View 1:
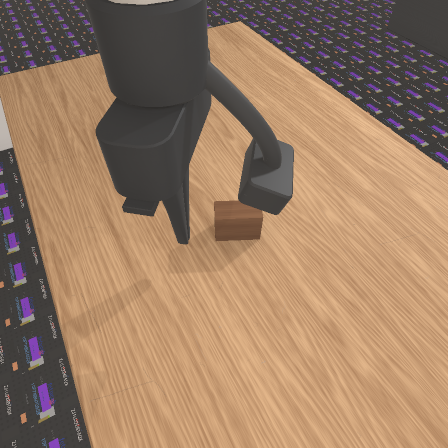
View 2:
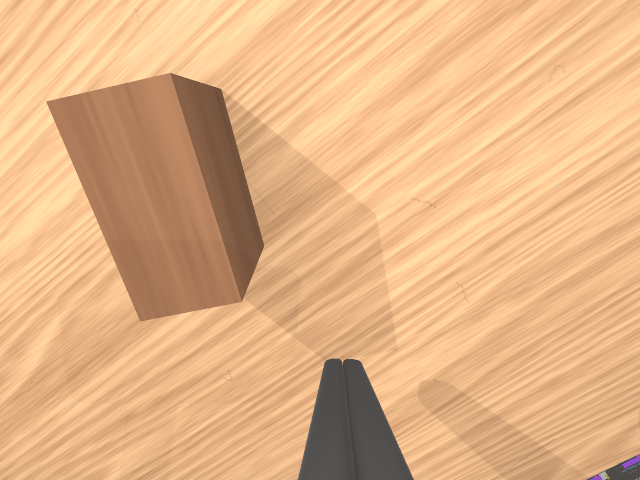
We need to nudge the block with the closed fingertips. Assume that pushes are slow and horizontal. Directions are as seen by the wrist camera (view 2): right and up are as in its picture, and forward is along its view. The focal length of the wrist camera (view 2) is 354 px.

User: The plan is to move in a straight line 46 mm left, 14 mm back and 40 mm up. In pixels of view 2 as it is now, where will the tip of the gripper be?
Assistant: (159, 233)

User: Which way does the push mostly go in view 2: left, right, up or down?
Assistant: left

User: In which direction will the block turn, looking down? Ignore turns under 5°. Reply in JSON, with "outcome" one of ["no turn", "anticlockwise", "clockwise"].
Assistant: {"outcome": "clockwise"}

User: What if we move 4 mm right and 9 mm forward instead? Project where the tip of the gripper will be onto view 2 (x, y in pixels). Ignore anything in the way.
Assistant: (352, 360)

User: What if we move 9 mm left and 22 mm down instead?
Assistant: (311, 446)

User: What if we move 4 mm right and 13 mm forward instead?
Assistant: (353, 355)

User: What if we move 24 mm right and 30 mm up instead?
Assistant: (425, 267)

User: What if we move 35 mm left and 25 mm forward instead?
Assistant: (241, 345)
